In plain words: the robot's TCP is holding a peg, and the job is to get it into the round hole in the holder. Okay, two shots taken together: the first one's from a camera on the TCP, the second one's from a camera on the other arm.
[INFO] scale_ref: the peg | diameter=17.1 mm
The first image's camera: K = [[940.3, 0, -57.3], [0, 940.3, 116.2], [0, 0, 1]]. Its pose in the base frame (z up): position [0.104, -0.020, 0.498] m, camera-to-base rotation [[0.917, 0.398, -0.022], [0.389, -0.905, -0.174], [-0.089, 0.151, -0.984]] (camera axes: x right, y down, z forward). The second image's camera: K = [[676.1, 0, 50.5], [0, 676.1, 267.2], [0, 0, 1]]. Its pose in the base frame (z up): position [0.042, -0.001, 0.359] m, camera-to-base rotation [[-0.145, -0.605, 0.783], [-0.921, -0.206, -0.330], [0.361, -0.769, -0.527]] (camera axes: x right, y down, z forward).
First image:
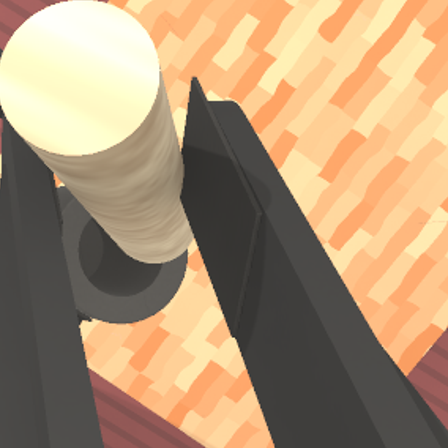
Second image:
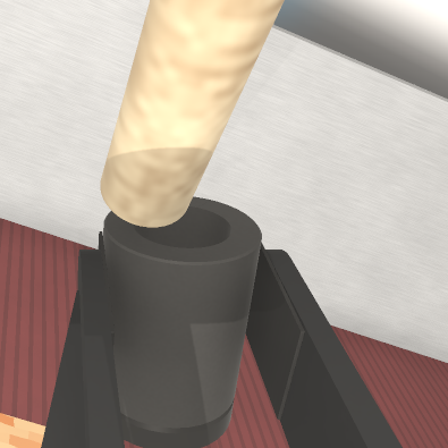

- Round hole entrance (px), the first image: [121, 251]
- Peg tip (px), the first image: [153, 221]
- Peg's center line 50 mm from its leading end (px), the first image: [126, 171]
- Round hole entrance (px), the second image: [181, 225]
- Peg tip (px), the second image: [145, 190]
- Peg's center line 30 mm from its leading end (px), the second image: [191, 63]
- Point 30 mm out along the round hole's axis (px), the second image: [198, 66]
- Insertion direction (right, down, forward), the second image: [0.00, 0.87, 0.49]
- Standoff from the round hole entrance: 7 mm
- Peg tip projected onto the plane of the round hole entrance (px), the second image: [142, 224]
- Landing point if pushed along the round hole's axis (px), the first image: [139, 221]

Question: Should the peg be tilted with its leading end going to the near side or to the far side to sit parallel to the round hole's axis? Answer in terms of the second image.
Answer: Near side

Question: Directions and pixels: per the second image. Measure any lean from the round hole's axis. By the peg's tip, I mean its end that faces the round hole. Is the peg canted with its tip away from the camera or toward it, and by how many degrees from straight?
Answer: Tip away from the camera, 26°

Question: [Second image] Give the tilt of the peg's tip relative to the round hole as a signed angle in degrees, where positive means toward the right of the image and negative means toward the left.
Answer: -11°
